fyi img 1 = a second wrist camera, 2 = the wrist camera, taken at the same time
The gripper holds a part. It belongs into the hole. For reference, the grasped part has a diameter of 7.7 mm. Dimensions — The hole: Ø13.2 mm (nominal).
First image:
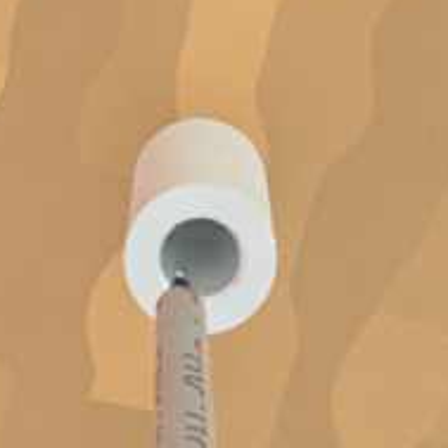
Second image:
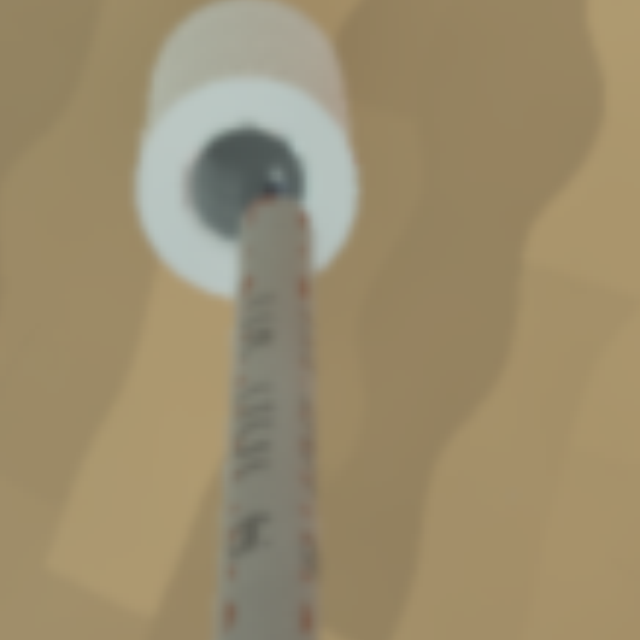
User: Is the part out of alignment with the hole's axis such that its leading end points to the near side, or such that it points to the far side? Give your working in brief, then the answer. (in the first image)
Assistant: If it were straight, the part would be seen about 21° from end-on
It's seen about 19° from end-on
Its tail end leans 21 - 19 = 2° to the near side, so its leading end points to the far side
So: Far side
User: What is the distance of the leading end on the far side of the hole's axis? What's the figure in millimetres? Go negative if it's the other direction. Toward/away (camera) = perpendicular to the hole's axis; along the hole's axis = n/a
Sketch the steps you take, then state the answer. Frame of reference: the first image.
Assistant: The first image: leading end at (179, 273), hole at (200, 259)
The second image: leading end at (277, 175), hole at (247, 188)
Let g be the gap along the axis, d the offset away from the first image's camera, and s the offset to the right in the first image
s ≈ -3.4 mm
In the first image it looks 2.1 mm out along the axis: 0.36 g + 0.93 d + 0.02 s = 2.1
In the second image it looks -1.4 mm out along the axis: 0.31 g - 0.95 d = -1.4
Solving: g = 1.2 mm, d = 1.9 mm
So: 1.9
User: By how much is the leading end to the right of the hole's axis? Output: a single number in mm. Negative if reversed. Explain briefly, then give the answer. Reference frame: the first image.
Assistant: Leading end at (179, 273), hole at (200, 259)
Gap along the axis ≈ 1.3 mm
Pushed straight in, it lands at (179, 270)
Its miss has a component of 21.0 px left
Scale that way ≈ 6.18 px/mm
Offset = 21.0 / 6.18 = 3.4 mm
So: -3.4
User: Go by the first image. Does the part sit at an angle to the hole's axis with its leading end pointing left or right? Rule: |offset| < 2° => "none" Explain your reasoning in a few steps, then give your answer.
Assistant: Leading end at (179, 273)
50 mm back along its center line: (183, 409)
If it were straight, that would be at (175, 424)
The difference has a component of 7.9 px right
At about 7.78 px/mm, that's 7.9 / 7.78 = 1.0 mm
Its tail end leans asin(1.0 / 50) = 1° that way, so its leading end points left
So: none
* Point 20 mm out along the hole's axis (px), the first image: (200, 310)
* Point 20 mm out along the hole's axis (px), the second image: (246, 252)
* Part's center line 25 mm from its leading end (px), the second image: (275, 265)
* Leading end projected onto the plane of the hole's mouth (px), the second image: (277, 171)
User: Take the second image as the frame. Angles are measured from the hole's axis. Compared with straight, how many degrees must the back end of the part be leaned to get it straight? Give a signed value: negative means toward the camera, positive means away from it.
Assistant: -2°
